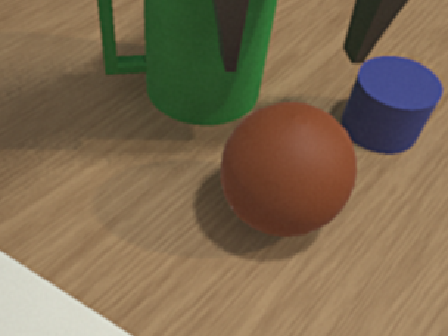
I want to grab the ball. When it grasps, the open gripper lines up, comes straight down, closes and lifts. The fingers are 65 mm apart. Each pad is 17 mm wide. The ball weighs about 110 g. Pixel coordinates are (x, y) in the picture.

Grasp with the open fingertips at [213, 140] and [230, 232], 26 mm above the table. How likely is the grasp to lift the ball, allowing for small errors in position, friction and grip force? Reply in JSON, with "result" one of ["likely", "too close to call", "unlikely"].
{"result": "unlikely"}
